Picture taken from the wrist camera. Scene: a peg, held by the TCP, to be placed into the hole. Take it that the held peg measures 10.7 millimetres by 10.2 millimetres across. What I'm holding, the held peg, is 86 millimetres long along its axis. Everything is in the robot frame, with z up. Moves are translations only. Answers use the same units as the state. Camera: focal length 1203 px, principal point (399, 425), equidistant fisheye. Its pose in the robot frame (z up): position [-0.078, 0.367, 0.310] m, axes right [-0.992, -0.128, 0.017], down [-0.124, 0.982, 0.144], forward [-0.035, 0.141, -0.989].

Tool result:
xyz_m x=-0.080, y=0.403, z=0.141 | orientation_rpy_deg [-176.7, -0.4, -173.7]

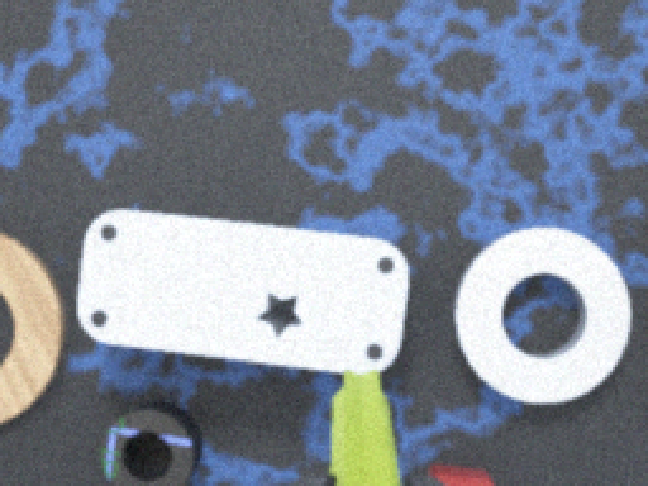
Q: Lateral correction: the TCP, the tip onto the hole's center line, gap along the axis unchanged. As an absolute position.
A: x=-0.060, y=0.392, z=0.141

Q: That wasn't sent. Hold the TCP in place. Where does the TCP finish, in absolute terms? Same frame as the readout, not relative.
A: x=-0.080, y=0.403, z=0.141

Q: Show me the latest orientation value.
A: [-176.7, -0.4, -173.7]
